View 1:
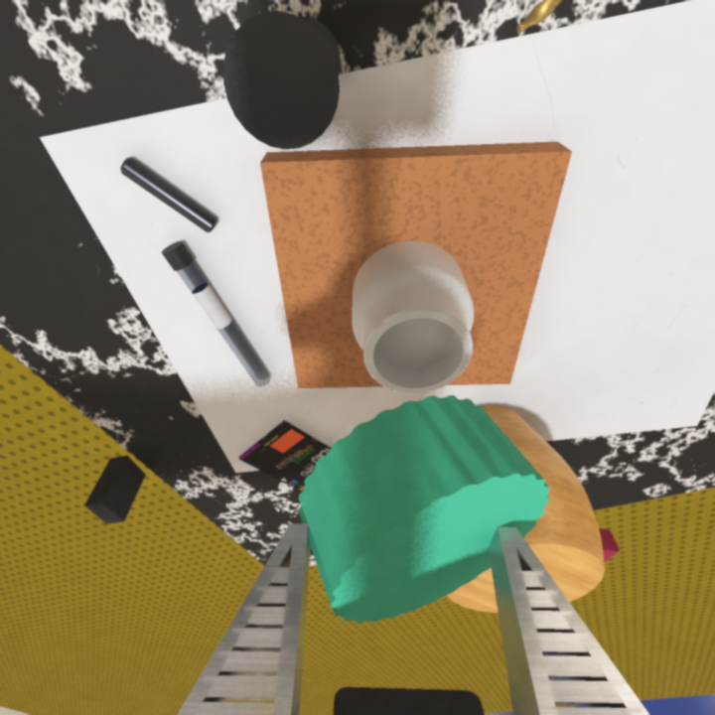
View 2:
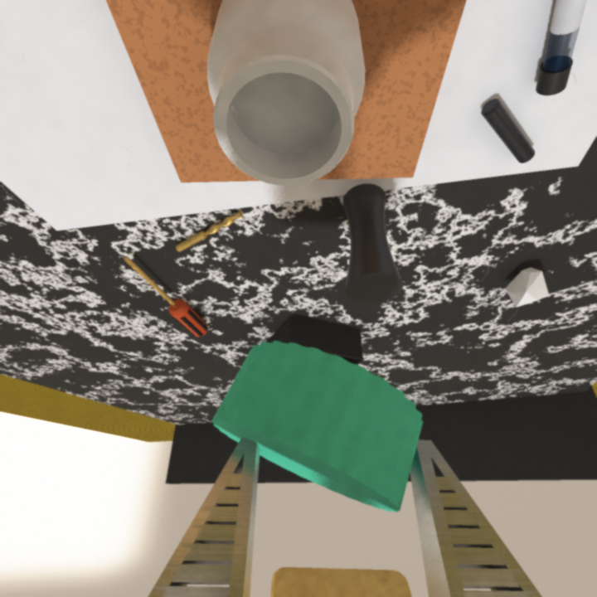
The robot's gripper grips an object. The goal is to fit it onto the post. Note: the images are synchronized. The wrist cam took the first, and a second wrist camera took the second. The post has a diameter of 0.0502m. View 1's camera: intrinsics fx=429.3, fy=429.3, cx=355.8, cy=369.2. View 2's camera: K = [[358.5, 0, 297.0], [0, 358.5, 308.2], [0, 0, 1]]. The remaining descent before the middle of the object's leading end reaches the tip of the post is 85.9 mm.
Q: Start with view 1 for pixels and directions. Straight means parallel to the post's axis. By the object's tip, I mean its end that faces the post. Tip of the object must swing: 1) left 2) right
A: 2

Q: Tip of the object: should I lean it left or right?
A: Right.

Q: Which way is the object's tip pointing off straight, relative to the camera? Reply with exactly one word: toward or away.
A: toward

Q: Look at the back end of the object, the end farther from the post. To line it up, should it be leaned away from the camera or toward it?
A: Toward it

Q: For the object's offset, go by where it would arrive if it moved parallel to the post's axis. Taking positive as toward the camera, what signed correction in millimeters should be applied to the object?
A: -30.1 mm

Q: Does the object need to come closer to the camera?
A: No.

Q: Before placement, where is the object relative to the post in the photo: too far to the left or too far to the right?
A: It's too far to the left.

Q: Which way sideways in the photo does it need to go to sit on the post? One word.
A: right
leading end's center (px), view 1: (399, 474)
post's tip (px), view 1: (417, 355)
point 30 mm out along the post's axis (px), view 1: (425, 401)
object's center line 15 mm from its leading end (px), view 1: (427, 523)
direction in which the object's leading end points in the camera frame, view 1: [-0.38, -0.61, 0.69]
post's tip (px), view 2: (284, 133)
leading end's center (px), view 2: (330, 391)
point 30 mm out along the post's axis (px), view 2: (281, 193)
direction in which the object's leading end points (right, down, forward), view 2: [0.40, -0.79, 0.46]
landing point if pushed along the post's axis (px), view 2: (324, 192)
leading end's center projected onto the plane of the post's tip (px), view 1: (385, 303)
